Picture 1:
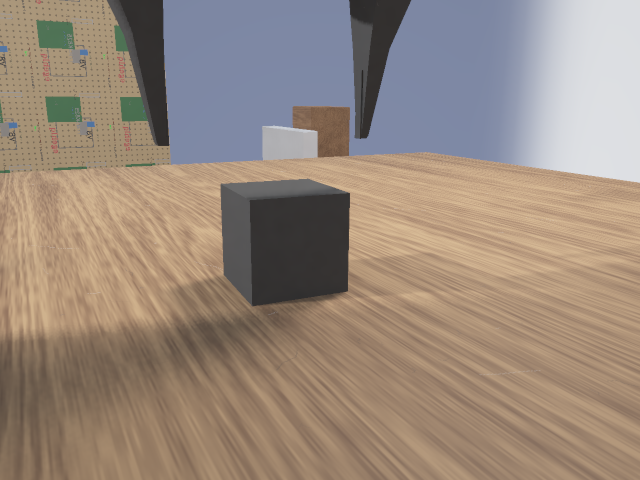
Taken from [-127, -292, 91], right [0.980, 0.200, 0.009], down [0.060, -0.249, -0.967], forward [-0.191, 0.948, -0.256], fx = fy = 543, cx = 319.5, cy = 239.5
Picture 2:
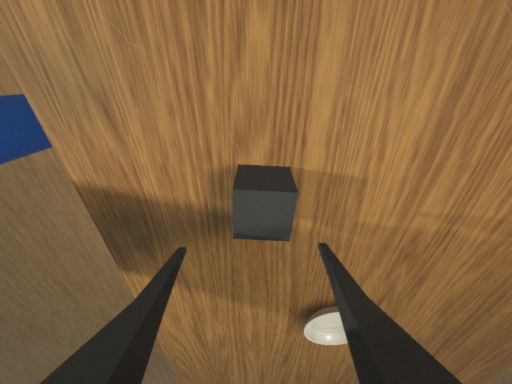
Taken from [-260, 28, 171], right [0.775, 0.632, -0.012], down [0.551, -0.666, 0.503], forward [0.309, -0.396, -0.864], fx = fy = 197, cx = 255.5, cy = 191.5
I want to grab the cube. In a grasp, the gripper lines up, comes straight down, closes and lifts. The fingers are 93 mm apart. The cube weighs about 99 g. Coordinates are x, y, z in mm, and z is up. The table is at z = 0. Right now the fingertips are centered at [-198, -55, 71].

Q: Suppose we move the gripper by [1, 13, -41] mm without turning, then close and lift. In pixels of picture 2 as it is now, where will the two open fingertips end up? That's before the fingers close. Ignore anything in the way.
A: [210, 205] and [317, 201]

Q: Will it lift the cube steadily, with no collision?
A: Yes

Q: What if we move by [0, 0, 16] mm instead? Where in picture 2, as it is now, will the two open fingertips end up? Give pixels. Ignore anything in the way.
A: [178, 267] and [324, 263]

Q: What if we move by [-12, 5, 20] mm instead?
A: [162, 259] and [319, 255]

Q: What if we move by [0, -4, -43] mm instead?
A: [198, 216] and [301, 212]
